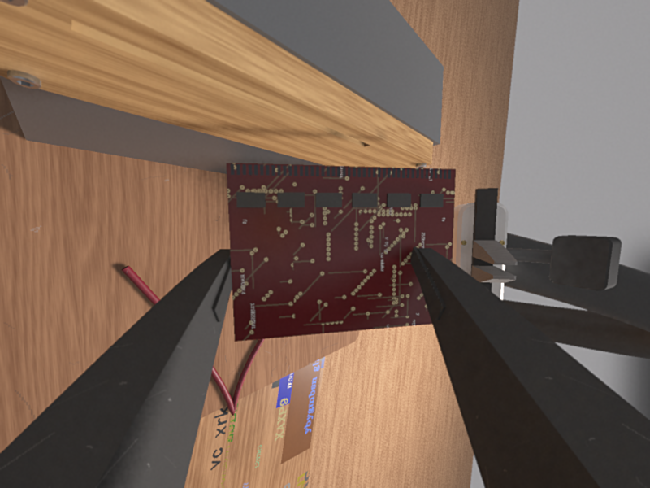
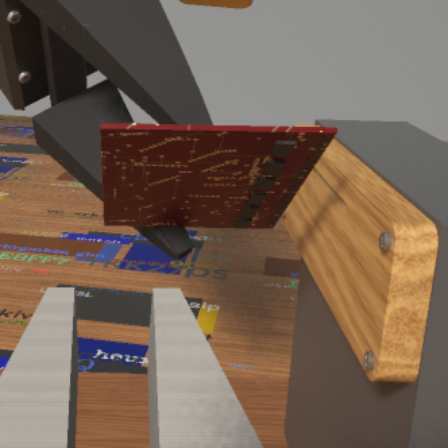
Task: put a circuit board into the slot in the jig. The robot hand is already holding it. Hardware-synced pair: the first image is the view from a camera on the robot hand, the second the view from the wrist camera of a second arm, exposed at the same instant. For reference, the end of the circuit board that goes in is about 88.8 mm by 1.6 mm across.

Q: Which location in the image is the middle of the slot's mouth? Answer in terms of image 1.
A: (279, 110)

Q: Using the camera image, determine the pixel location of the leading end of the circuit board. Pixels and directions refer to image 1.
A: (349, 166)

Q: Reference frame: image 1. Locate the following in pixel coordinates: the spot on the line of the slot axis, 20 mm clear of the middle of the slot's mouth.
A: (279, 178)

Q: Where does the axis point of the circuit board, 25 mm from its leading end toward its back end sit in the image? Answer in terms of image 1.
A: (349, 232)

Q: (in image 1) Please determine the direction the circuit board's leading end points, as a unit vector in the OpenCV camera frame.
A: [-0.01, -0.99, -0.10]

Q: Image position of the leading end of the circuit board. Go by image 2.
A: (299, 186)

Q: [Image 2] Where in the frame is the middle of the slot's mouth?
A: (316, 174)

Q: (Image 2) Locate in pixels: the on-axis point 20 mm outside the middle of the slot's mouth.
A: (260, 172)

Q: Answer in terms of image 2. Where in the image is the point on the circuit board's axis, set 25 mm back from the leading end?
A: (223, 185)

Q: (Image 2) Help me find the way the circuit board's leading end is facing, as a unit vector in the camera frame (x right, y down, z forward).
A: [1.00, 0.02, 0.00]

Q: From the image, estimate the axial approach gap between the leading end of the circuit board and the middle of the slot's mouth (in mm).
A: 11.5

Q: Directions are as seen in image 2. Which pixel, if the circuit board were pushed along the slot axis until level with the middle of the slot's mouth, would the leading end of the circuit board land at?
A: (335, 187)

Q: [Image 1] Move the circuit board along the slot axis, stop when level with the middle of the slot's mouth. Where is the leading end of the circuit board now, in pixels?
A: (350, 134)

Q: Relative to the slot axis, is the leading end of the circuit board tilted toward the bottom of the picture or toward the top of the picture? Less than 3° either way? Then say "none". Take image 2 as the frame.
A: none

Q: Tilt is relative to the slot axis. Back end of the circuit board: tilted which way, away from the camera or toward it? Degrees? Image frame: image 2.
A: Toward the camera, 2°

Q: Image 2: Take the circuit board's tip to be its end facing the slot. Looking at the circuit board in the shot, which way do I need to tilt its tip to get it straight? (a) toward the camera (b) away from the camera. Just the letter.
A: a

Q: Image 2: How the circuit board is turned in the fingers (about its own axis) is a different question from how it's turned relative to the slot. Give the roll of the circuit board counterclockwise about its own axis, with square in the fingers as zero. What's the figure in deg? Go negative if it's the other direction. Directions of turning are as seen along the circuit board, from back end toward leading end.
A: -9

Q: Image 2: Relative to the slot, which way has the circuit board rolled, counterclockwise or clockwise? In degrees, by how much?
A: 34° counterclockwise

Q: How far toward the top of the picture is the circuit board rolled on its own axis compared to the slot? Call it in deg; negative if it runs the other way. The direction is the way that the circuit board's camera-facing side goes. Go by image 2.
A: 34

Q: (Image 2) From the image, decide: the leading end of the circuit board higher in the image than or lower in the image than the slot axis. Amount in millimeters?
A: 4.3 mm lower

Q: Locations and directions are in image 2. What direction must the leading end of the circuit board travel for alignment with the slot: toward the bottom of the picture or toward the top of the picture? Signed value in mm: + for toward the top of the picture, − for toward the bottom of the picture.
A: 4.3

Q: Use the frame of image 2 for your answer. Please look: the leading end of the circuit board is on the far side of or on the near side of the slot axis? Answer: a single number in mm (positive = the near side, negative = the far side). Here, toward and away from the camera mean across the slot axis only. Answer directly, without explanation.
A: 30.0

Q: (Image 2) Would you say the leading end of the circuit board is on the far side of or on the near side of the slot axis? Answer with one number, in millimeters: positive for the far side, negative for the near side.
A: -30.0

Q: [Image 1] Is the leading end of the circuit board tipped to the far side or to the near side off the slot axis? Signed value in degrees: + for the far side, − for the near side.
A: -2

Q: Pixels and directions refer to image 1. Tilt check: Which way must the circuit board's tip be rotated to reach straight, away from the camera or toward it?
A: The tip must be rotated 2° away from the camera.
